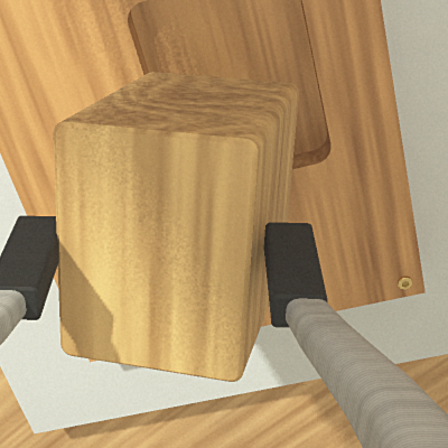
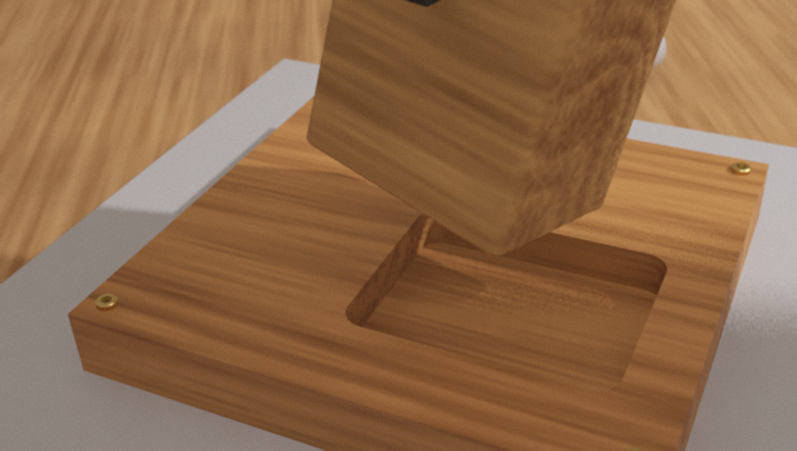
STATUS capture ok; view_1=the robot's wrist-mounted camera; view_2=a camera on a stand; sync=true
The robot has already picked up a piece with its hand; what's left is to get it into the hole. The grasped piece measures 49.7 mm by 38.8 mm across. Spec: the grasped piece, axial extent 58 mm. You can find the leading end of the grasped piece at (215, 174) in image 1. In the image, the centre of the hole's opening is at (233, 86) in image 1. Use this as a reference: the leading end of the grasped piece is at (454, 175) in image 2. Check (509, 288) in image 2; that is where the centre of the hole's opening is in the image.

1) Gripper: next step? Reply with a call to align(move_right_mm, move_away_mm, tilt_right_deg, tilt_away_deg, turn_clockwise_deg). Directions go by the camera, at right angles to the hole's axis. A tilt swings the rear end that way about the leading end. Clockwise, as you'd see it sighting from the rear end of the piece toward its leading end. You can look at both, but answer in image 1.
align(5.0, -16.9, 12, 9, -16)
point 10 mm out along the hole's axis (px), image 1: (233, 99)
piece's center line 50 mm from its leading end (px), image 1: (161, 243)
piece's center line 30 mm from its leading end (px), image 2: (492, 35)
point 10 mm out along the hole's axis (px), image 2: (510, 247)
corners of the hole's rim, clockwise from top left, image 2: (427, 204), (672, 259), (615, 397), (336, 320)
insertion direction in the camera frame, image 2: [0.04, 0.83, 0.56]
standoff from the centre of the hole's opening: 18.1 mm
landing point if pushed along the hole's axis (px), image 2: (454, 248)
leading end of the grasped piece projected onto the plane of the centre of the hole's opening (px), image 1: (216, 146)
